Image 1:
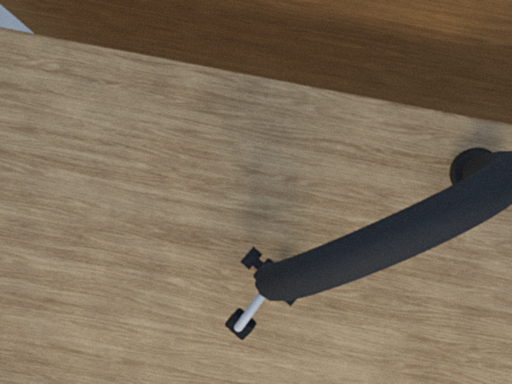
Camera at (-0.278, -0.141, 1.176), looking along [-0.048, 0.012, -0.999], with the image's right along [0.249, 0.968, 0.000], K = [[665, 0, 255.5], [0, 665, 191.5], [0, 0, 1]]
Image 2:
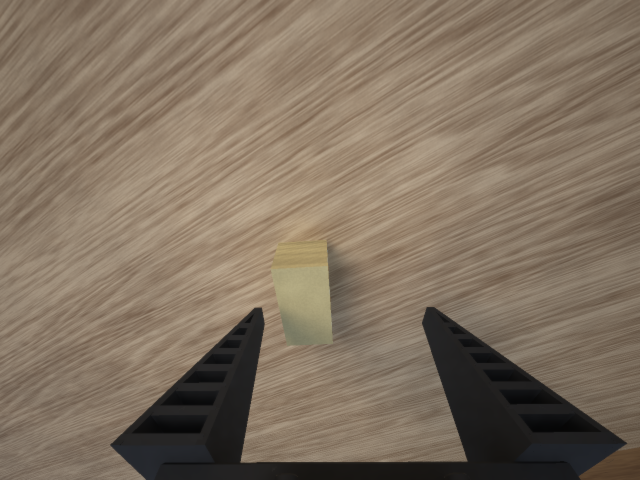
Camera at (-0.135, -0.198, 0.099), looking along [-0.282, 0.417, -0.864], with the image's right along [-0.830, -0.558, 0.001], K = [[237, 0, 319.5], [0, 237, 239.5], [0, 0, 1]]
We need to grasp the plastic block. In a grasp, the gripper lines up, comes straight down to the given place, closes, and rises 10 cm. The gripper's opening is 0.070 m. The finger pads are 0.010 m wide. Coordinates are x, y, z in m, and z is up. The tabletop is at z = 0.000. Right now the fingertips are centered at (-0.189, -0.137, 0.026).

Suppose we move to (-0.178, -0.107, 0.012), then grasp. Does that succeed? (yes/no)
yes

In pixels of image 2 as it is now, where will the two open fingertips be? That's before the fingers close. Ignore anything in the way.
(225, 320) and (358, 320)

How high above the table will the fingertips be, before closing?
0.012 m

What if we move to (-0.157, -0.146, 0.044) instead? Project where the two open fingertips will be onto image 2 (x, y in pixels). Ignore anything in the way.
(175, 303) and (395, 302)

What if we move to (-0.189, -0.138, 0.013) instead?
(270, 293) and (415, 292)
